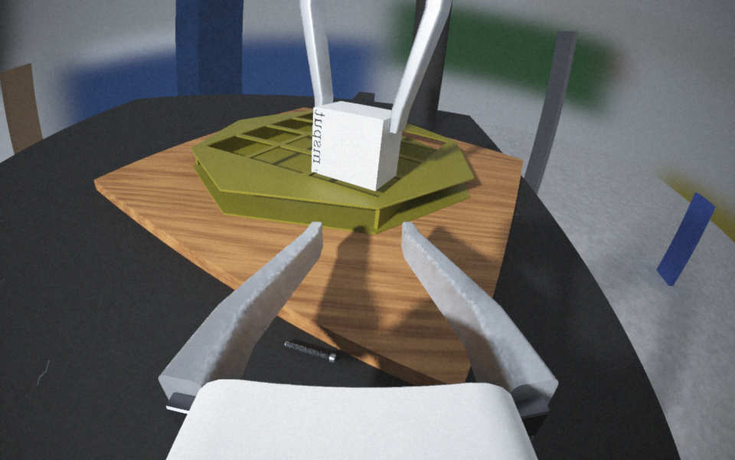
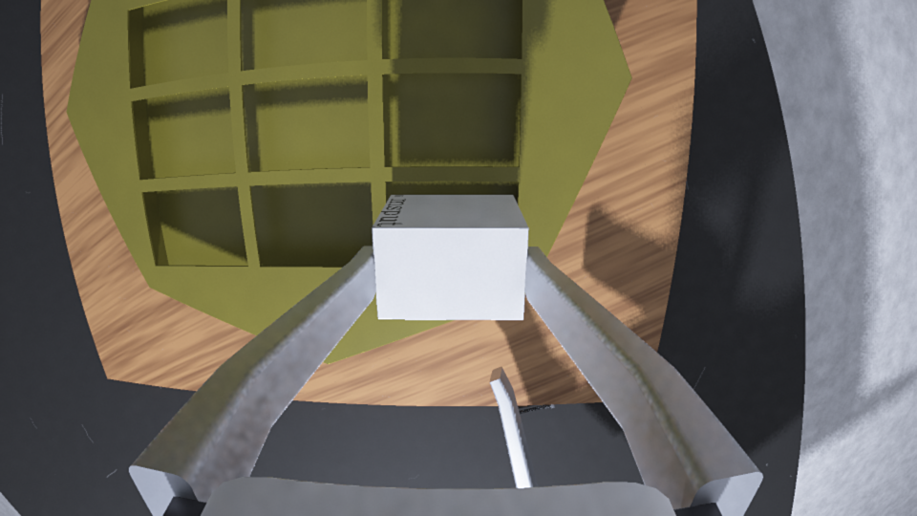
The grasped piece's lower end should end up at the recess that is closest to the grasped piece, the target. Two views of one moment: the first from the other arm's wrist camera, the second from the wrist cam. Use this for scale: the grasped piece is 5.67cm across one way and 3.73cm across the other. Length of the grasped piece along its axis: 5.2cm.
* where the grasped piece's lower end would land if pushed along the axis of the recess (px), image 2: [452, 230]
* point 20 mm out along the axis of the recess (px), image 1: [357, 153]
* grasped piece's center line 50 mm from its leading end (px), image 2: [450, 273]
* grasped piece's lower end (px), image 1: [354, 173]
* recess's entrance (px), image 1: [355, 176]
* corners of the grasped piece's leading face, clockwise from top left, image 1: [311, 171], [337, 159], [396, 175], [375, 191]
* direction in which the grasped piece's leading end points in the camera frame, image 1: [-0.09, 0.84, 0.53]
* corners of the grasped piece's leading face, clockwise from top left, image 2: [391, 194], [513, 195], [510, 269], [394, 269]
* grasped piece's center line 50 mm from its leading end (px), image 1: [359, 112]
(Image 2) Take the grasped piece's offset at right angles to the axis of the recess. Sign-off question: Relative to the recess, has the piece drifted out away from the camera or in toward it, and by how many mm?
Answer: Out away from the camera, 2.5 mm
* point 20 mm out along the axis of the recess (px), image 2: [451, 239]
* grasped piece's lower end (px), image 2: [452, 233]
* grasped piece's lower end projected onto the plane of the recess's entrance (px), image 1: [353, 177]
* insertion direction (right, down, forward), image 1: [-0.09, 0.84, 0.54]
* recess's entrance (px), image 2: [452, 225]
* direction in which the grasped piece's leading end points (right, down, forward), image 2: [0.00, -0.35, 0.94]
